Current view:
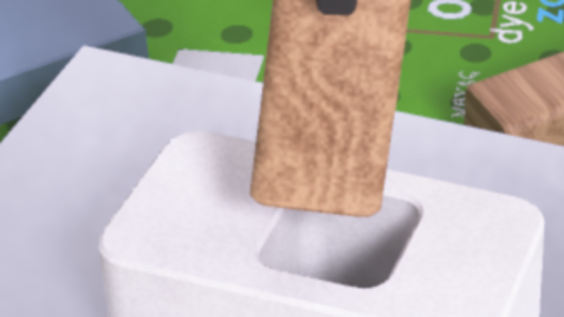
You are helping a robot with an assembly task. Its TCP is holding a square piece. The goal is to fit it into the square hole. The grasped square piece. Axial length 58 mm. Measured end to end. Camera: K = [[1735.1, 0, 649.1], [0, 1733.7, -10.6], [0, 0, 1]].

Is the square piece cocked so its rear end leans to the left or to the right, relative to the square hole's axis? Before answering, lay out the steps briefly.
Lower end at [318, 189]
20 mm back along its center line: [335, 63]
If it were straight, that would be at [314, 84]
The difference has a component of 21.8 px to the right
At about 7.0 px/mm, that's 21.8 / 7.0 = 3.1 mm
Its rear end leans asin(3.1 / 20) = 9° that way, so its lower end points to the left
=> Right
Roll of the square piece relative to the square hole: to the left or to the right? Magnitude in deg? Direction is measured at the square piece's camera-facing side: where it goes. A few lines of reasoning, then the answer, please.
Across its lower end, its midline runs from [259, 182] to [377, 196]
Matched to the square hole, that would run from [263, 176] to [374, 202]
So it's rolled about 16° to the right
=> Right, 16°
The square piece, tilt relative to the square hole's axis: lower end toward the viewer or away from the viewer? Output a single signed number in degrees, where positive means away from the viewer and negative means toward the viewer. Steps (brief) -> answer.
If it were straight, the square piece would be seen about 48° from end-on
It's seen about 68° from end-on
Its rear end leans 68 - 48 = 20° away from the viewer, so its lower end points toward the viewer
=> -20
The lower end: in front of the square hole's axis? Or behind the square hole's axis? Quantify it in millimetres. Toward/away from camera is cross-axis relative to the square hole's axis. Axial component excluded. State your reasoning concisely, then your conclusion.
Lower end at [318, 189], square hole at [340, 230]
Gap along the axis ≈ 7.3 mm
Pushed straight in, it lands at [320, 225]
Its miss has a component of 6.2 px away from the viewer
Scale that way ≈ 4.51 px/mm
Offset = 6.2 / 4.51 = 1.4 mm
=> Behind, 1.4 mm
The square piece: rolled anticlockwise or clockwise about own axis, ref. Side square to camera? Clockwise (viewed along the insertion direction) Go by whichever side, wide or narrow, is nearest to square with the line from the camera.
Clockwise
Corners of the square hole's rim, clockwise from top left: [303, 174], [426, 201], [380, 290], [250, 260]
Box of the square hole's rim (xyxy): [250, 174, 426, 290]
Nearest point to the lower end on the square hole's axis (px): [339, 194]
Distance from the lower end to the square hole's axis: 3.3 mm
